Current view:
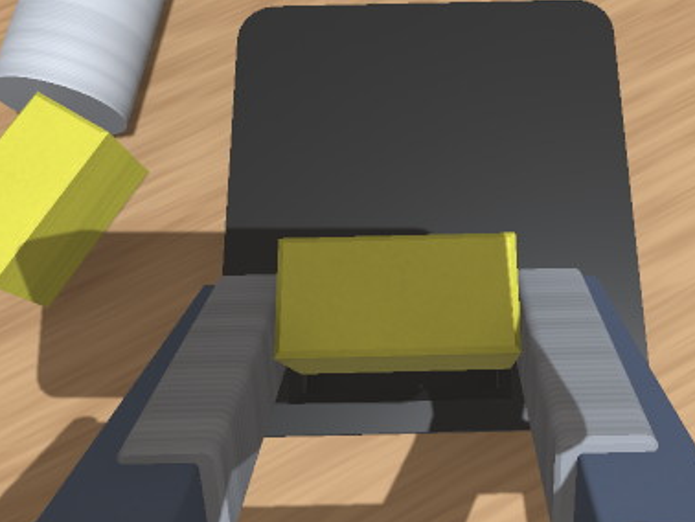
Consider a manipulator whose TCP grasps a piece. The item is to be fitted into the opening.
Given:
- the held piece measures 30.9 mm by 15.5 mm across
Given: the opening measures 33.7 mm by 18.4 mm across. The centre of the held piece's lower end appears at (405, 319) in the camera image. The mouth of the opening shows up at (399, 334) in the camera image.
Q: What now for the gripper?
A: Shift the piece 2 mm to the left. Then guide it straight in.
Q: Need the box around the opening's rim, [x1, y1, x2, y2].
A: [300, 280, 499, 391]
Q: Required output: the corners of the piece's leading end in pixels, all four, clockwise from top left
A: (310, 277), (499, 272), (503, 363), (307, 368)
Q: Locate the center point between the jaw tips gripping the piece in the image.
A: (401, 309)
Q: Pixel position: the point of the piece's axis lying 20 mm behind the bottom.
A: (397, 294)
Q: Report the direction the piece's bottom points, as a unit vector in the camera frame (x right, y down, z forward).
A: [0.01, 0.30, 0.95]
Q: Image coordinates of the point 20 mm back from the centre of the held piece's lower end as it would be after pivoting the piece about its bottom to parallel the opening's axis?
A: (398, 293)
